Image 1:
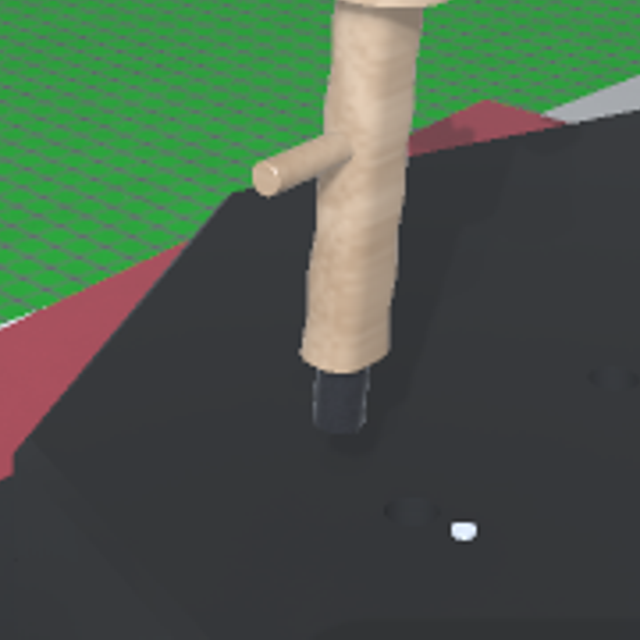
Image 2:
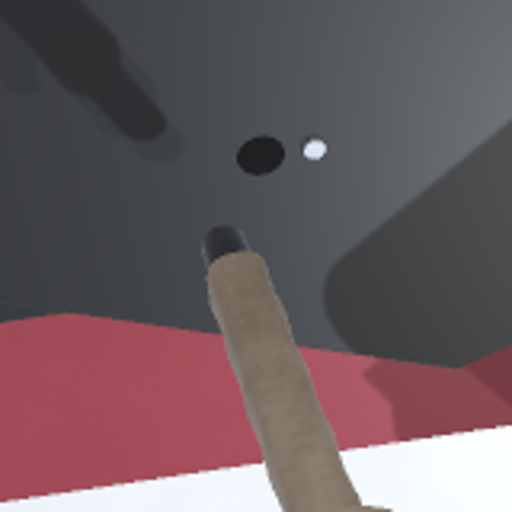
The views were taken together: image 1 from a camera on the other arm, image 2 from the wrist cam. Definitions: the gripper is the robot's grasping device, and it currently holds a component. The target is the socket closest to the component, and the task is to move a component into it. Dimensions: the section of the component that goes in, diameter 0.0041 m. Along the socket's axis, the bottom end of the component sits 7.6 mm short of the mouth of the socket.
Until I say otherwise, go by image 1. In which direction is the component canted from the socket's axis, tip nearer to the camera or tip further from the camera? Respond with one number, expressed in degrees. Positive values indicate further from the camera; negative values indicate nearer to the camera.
2
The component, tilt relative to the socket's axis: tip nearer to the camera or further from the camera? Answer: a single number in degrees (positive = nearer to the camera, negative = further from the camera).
-2
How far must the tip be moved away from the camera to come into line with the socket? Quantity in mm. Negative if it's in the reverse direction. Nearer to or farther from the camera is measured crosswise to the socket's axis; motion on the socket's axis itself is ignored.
-0.3
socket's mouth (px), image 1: x=411, y=511
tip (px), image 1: x=337, y=421
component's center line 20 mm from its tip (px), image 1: x=360, y=191
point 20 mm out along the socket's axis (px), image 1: x=416, y=280
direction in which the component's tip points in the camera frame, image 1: [-0.08, 0.96, 0.28]
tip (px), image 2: x=222, y=242
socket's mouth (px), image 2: x=260, y=155
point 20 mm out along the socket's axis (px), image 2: x=299, y=296
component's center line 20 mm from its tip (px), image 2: x=277, y=392
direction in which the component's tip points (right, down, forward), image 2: [-0.17, -0.57, 0.80]
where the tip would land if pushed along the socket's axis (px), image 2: x=211, y=191
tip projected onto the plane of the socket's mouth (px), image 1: x=336, y=507
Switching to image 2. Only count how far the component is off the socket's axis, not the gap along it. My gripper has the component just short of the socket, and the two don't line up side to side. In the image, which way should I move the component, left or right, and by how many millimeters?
Right, 5.4 mm
